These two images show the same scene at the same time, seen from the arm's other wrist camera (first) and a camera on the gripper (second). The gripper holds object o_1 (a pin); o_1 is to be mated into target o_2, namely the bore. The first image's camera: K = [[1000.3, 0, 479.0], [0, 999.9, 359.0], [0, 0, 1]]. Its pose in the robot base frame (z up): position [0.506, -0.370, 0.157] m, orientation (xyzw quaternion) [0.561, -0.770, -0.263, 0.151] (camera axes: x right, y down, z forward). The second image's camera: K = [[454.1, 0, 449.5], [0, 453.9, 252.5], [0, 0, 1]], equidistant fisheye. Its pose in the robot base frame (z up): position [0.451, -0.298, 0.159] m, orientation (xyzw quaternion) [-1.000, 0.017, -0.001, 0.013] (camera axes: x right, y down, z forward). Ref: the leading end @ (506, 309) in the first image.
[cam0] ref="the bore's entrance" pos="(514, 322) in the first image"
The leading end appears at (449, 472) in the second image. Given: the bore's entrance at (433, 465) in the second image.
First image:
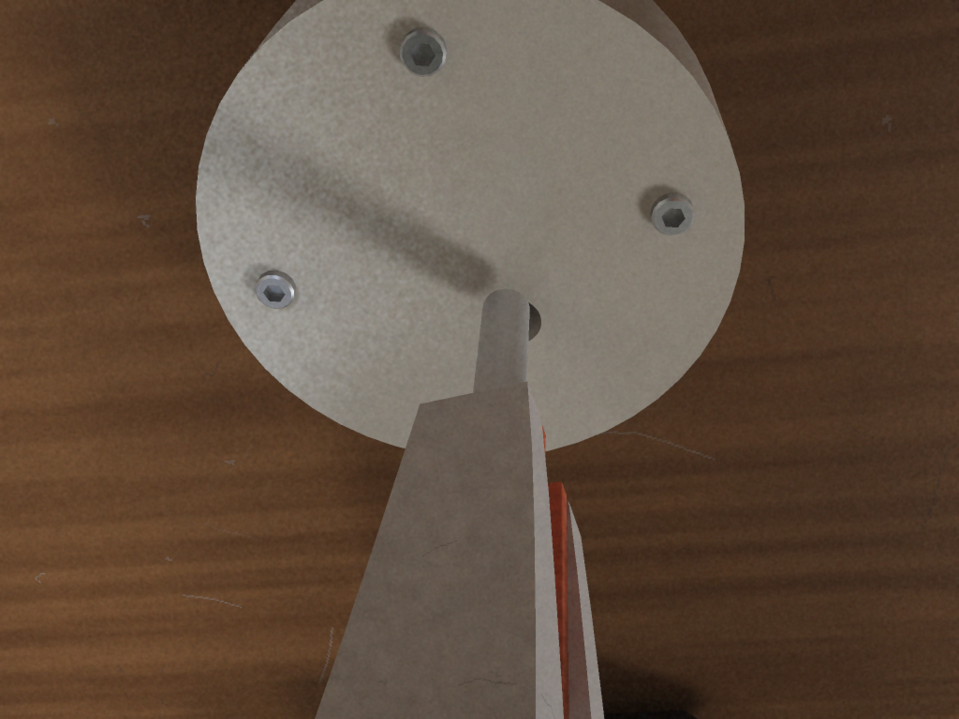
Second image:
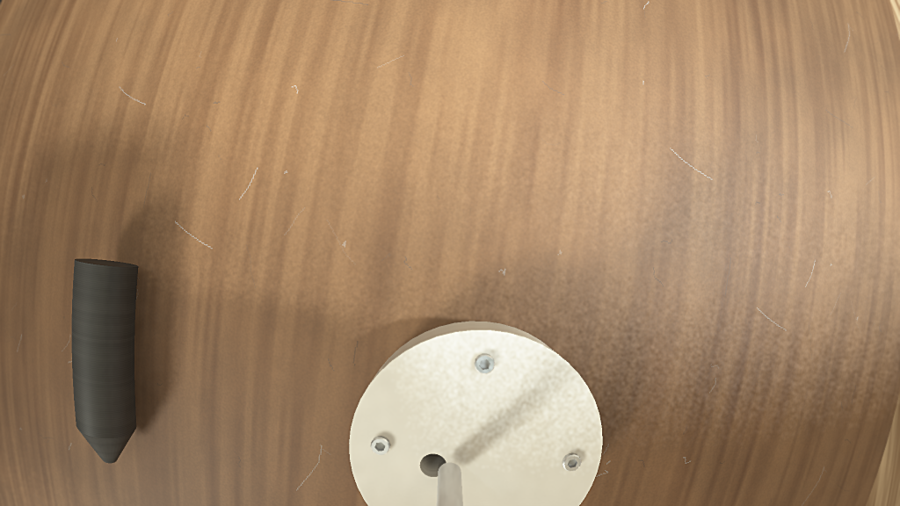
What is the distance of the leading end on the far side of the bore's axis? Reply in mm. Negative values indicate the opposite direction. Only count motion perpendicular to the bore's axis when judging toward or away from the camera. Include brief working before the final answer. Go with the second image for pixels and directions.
The second image: leading end at (449, 472), bore at (433, 465)
The first image: leading end at (506, 309), bore at (514, 322)
Let g be the gap along the axis, d the offset away from the second image's camera, and s the offset to the right in the second image
s ≈ 4.0 mm
In the second image it looks 1.4 mm out along the axis: 0.43 g + 0.9 d - 0.04 s = 1.4
In the first image it looks -1.4 mm out along the axis: 0.54 g - 0.24 d - 0.8 s = -1.4
Solving: g = 3.4 mm, d = 0.1 mm
=> 0.1

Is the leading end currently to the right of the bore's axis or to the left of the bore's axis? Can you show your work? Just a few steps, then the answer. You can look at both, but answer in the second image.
Leading end at (449, 472), bore at (433, 465)
Gap along the axis ≈ 3.3 mm
Pushed straight in, it lands at (449, 466)
Its miss has a component of 16.4 px to the right
Scale that way ≈ 4.14 px/mm
Offset = 16.4 / 4.14 = 4.0 mm
=> Right
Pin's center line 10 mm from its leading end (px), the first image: (502, 359)
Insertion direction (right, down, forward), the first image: [0.06, -0.57, 0.82]
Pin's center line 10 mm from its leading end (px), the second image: (449, 492)
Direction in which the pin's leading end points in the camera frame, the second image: [0.00, 0.03, 1.00]
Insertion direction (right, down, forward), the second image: [0.00, 0.03, 1.00]
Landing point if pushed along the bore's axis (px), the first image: (507, 294)

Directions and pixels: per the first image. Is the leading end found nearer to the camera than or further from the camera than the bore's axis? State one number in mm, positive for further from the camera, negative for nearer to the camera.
-3.8

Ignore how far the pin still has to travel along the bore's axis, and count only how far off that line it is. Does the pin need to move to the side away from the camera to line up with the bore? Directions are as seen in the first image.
Yes
